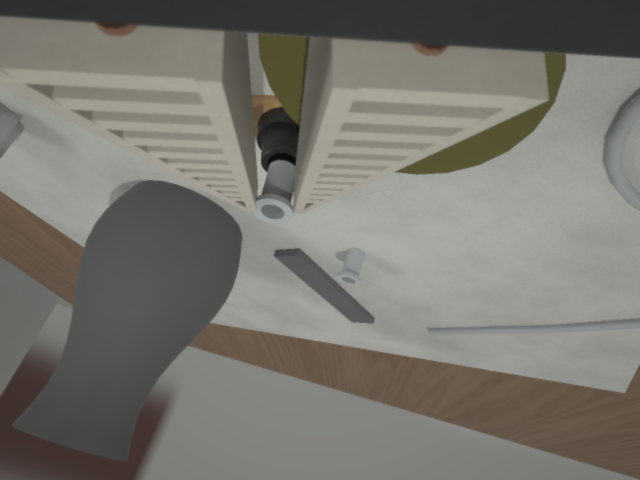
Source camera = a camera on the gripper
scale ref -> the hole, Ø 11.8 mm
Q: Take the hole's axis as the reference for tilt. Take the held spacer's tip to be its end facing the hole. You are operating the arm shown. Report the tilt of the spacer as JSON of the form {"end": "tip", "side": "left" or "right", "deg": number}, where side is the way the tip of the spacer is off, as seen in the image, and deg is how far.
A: {"end": "tip", "side": "right", "deg": 11}

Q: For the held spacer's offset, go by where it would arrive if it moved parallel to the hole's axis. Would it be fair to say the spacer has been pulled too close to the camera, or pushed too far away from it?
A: pulled

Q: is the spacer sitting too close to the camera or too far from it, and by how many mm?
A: too close to the camera, 6 mm

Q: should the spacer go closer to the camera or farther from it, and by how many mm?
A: farther from the camera, 6 mm
